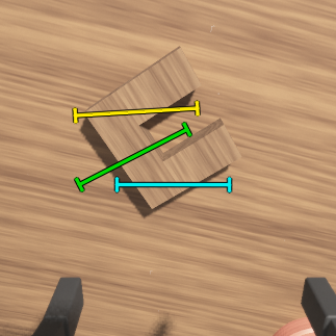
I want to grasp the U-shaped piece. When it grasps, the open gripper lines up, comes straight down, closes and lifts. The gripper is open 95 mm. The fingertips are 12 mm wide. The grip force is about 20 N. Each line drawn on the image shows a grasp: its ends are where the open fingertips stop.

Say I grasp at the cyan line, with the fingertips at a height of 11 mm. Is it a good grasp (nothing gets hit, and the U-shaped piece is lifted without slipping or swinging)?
No.
